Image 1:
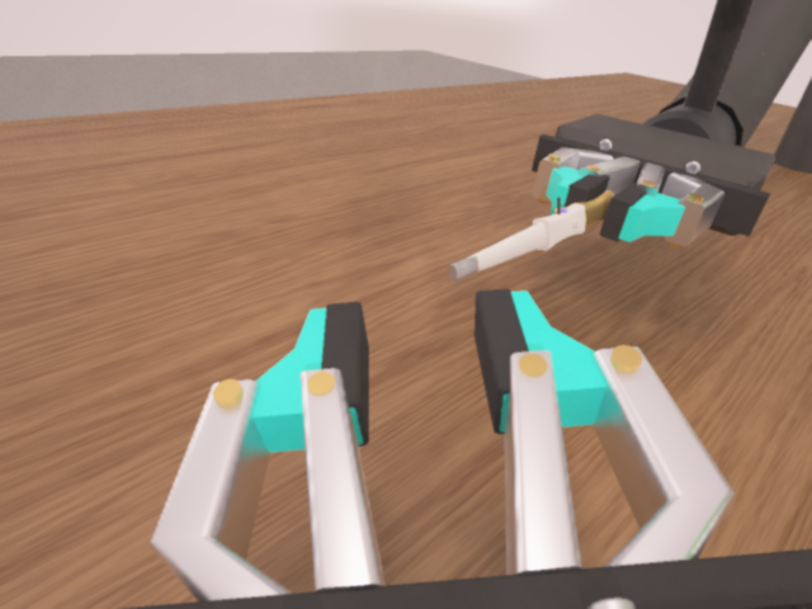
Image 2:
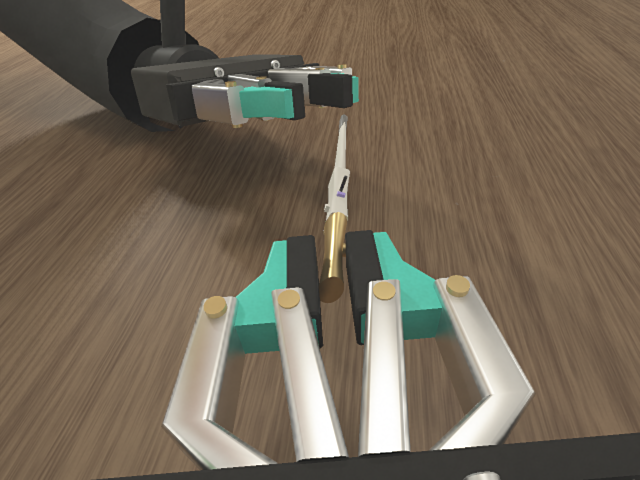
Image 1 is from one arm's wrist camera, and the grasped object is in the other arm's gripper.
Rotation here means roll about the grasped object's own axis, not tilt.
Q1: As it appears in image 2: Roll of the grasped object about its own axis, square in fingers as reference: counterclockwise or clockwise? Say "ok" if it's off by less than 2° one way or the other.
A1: Clockwise
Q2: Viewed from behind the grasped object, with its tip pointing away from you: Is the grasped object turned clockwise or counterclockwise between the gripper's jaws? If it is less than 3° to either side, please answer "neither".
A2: Clockwise
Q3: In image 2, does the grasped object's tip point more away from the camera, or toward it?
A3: Away
